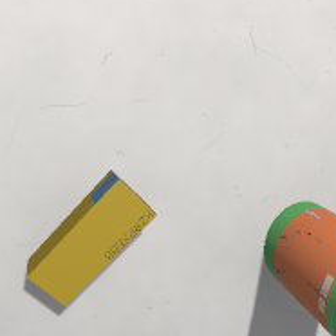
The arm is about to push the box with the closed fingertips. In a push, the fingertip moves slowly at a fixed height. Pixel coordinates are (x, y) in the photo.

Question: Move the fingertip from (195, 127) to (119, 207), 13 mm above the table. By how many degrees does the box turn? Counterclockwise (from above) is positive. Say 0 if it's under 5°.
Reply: 0
